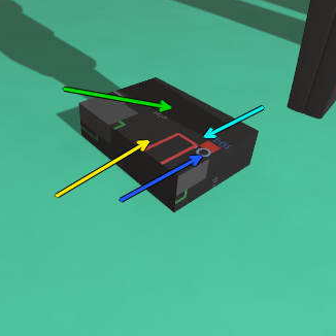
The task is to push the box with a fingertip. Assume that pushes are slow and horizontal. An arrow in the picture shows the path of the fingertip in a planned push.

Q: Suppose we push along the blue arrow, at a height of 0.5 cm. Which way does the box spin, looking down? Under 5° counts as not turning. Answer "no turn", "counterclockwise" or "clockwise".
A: counterclockwise
